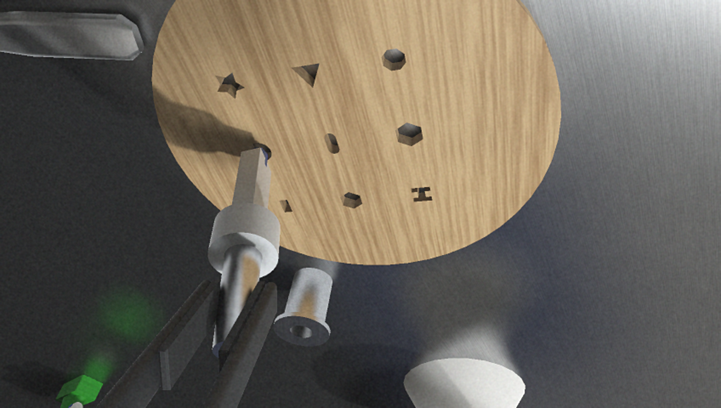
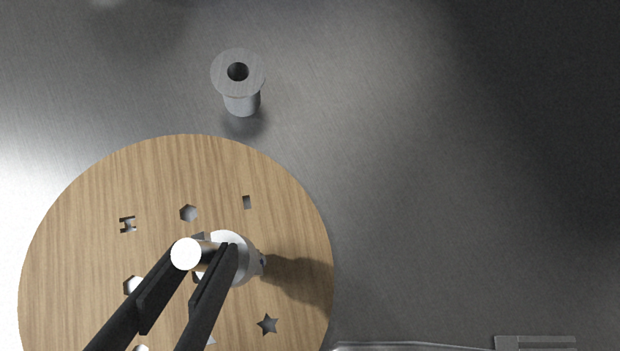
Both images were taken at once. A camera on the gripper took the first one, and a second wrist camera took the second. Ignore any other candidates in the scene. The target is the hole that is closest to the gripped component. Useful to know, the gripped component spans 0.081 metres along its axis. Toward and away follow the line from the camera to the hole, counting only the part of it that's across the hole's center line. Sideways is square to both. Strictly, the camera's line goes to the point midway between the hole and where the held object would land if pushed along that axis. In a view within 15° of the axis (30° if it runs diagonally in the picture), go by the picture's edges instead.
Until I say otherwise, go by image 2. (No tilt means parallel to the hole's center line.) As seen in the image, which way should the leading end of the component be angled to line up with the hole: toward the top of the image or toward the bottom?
bottom
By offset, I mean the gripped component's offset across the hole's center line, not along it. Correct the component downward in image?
No
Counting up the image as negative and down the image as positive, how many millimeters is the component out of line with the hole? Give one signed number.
+1.6 mm
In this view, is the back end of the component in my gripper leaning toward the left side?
Yes
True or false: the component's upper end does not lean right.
true
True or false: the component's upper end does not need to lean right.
false
